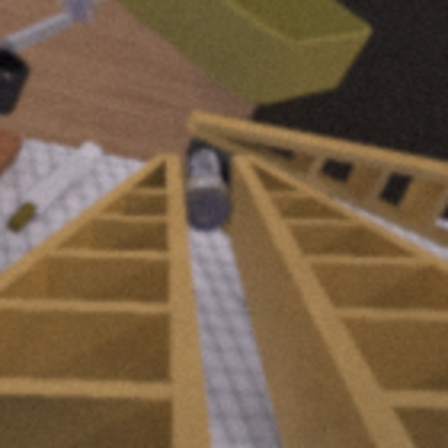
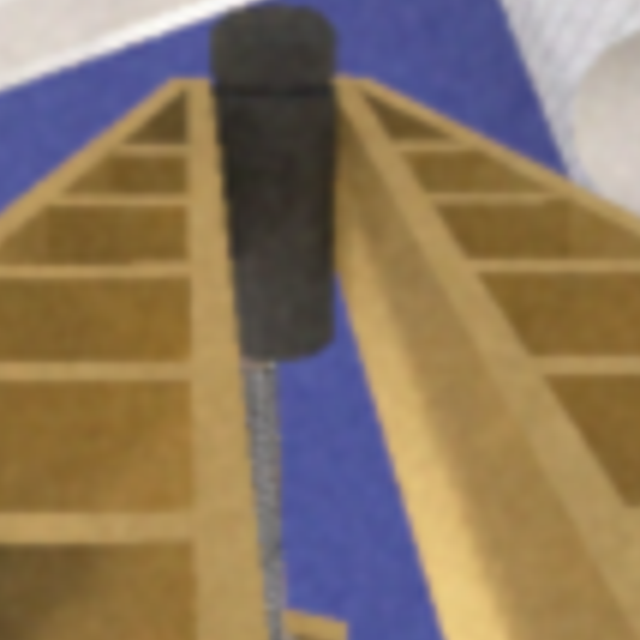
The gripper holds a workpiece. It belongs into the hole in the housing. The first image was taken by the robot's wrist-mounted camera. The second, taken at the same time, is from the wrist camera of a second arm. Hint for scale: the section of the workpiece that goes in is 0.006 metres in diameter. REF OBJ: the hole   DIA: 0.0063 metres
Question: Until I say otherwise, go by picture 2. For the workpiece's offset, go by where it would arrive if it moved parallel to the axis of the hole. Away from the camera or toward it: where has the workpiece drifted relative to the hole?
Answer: Away from it
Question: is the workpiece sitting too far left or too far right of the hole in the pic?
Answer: too far left
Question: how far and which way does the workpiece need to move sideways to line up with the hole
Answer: 2.5 mm right
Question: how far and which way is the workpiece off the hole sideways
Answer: 2.5 mm left
